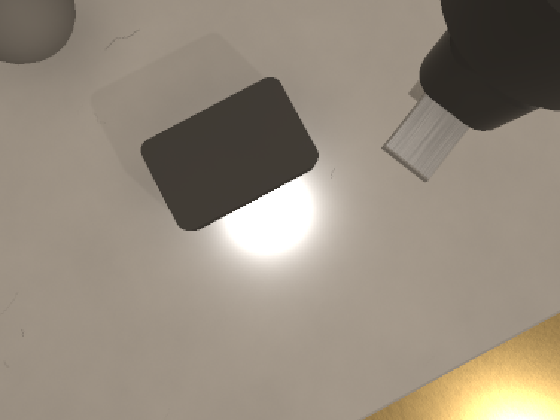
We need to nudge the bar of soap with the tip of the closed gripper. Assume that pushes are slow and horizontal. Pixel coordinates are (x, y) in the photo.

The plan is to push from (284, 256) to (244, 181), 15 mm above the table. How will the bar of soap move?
It slides along with almost no turn.
